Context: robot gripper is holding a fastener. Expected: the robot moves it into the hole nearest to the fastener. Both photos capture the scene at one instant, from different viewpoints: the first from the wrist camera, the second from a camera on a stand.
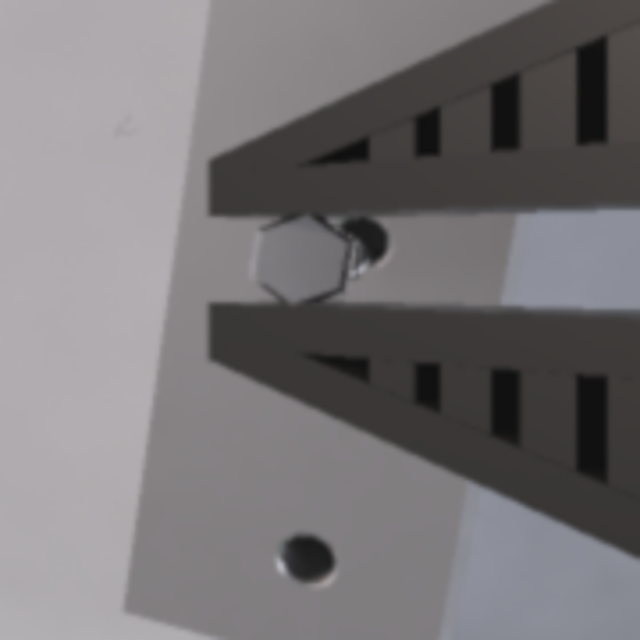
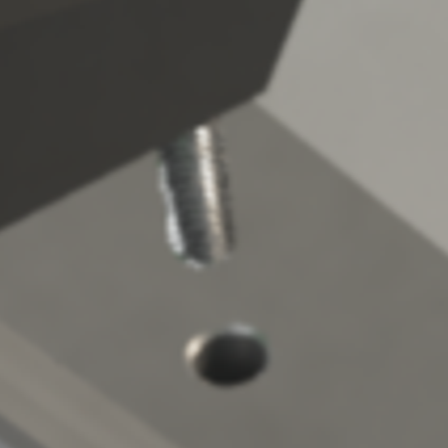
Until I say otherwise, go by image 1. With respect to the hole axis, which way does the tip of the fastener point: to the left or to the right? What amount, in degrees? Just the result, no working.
left, 3°

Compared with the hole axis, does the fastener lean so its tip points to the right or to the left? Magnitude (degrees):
left, 3°

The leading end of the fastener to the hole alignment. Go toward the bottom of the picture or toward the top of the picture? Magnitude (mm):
up, 0.6 mm

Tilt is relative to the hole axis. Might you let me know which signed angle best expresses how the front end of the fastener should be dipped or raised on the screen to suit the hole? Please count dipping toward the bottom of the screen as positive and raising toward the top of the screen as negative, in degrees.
-6°

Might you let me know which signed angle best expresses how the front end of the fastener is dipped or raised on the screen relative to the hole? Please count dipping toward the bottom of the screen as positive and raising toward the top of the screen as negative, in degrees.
+6°
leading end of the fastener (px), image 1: (343, 259)
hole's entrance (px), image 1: (359, 242)
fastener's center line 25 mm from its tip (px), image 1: (308, 259)
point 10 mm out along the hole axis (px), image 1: (340, 253)
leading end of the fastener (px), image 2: (203, 243)
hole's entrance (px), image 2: (229, 355)
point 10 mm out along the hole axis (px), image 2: (211, 242)
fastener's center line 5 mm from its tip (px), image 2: (196, 191)
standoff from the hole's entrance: 9.7 mm
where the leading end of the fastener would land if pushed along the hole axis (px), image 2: (221, 352)
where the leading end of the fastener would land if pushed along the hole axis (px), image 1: (361, 249)
